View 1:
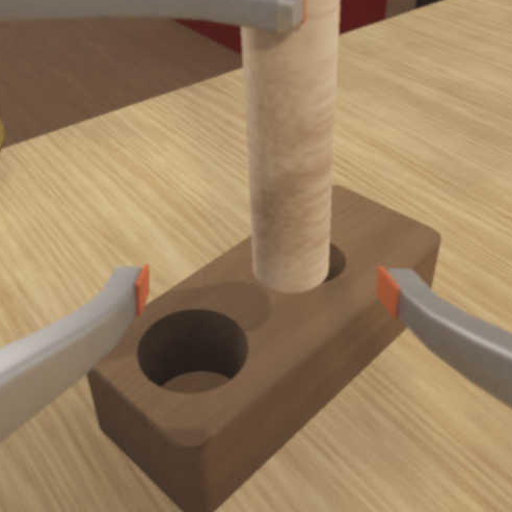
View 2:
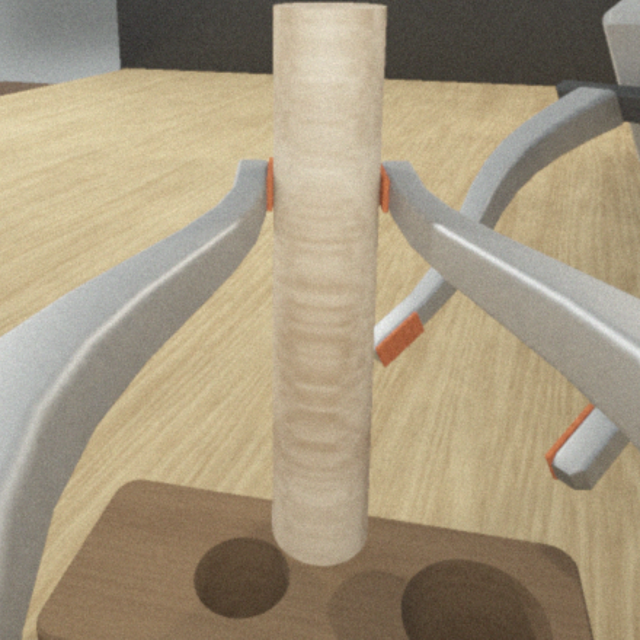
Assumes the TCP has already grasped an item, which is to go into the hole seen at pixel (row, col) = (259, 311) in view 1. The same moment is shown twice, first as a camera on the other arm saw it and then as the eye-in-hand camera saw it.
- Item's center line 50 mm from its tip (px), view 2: [324, 303]
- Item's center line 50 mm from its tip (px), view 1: [289, 93]
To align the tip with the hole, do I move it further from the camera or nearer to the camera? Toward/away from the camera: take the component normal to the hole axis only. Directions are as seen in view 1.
Further
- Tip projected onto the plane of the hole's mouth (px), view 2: [320, 568]
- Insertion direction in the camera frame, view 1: [0.04, 0.80, 0.60]
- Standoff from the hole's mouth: 10.3 mm
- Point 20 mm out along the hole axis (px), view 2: [239, 491]
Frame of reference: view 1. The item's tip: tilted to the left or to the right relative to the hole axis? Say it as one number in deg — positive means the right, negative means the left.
1
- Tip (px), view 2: [319, 525]
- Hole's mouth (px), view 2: [242, 575]
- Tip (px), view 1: [290, 266]
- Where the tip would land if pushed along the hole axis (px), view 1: [289, 295]
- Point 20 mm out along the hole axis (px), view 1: [314, 203]
